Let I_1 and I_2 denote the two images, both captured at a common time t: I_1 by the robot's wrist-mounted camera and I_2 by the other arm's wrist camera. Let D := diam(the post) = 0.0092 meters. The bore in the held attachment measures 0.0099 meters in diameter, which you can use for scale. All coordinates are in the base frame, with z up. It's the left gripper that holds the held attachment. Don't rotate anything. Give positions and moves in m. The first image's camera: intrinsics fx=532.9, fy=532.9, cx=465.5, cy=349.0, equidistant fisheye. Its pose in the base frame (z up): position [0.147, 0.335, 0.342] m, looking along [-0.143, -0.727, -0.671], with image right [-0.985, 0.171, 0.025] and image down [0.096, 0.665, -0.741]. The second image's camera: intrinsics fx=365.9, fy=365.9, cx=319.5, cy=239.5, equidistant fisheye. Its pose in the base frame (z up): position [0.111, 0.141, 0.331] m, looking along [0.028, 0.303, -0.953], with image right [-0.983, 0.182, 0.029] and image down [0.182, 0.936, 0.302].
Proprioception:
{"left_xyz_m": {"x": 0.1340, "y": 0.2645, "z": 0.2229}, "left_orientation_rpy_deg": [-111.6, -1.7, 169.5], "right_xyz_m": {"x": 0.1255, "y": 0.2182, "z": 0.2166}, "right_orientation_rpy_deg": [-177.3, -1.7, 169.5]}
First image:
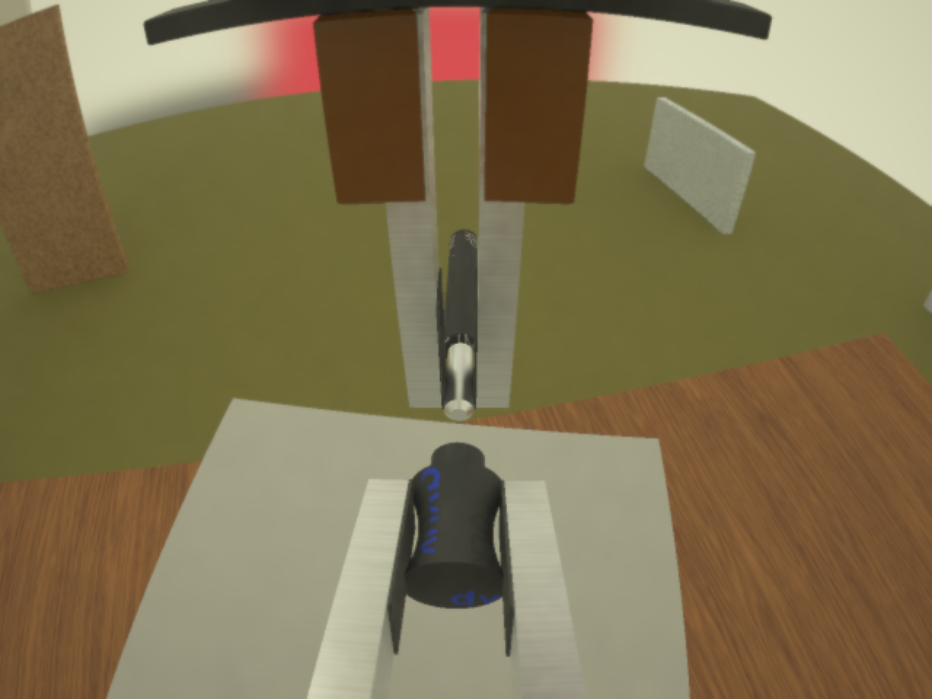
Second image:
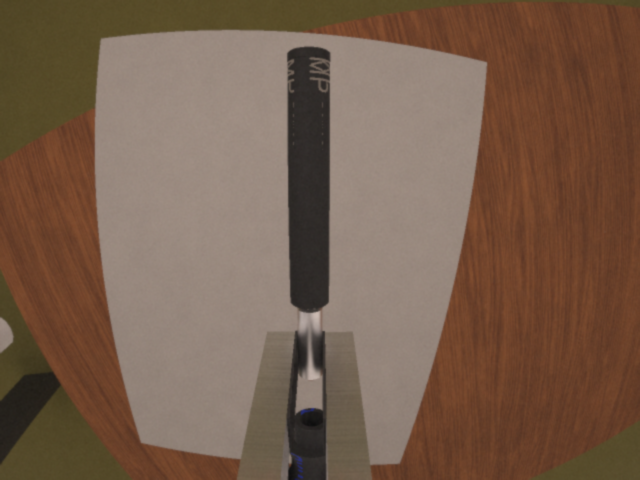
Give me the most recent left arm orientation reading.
[-111.6, -1.7, 169.5]
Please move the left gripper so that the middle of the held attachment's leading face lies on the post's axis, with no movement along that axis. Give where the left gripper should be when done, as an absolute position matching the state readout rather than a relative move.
{"x": 0.1343, "y": 0.2646, "z": 0.2206}
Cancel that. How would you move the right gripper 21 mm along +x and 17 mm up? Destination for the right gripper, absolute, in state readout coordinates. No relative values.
{"x": 0.1465, "y": 0.2182, "z": 0.2336}
